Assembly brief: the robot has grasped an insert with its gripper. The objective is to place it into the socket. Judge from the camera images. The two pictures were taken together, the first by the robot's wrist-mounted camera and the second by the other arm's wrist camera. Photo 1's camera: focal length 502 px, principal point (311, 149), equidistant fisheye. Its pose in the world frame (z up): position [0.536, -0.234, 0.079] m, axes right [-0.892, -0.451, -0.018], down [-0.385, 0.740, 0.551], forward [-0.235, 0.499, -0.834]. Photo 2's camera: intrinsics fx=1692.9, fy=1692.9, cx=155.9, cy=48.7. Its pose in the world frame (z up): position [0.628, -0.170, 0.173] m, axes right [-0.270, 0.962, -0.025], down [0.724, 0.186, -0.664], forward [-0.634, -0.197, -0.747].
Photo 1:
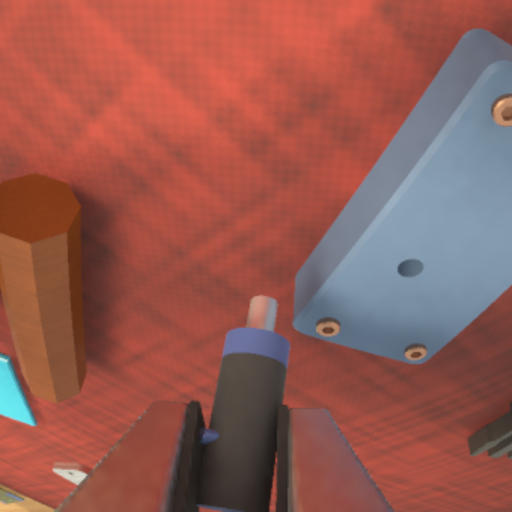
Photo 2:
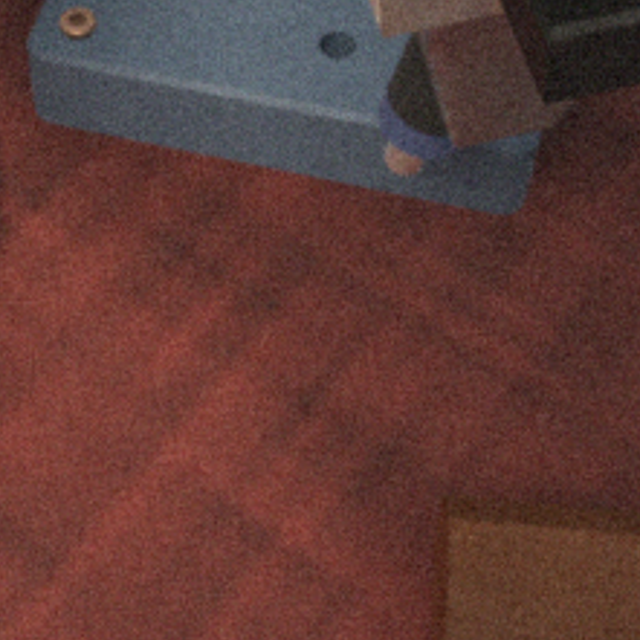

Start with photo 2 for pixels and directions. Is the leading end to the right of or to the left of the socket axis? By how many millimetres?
Right, 8.5 mm
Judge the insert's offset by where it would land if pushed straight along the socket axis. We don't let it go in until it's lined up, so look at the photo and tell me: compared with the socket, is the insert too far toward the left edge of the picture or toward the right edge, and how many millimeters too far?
Toward the right edge, 8.5 mm
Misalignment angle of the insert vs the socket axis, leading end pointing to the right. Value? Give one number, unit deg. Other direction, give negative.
-11.7
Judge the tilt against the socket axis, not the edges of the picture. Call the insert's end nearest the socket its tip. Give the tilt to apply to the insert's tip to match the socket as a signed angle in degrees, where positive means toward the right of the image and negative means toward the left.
+11.7°
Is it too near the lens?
Yes
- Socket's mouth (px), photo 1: (410, 268)
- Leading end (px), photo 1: (264, 301)
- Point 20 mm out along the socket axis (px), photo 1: (427, 375)
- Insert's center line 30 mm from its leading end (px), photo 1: (233, 500)
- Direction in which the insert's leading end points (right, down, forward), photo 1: [0.09, -0.70, 0.71]
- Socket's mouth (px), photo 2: (337, 45)
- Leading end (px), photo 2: (402, 160)
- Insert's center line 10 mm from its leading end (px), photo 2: (430, 102)
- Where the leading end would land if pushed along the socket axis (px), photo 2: (397, 197)
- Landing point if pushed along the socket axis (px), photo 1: (268, 269)
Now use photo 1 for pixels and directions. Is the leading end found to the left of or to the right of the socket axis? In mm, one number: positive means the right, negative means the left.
-22.8
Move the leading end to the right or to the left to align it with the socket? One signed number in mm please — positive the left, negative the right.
-22.8
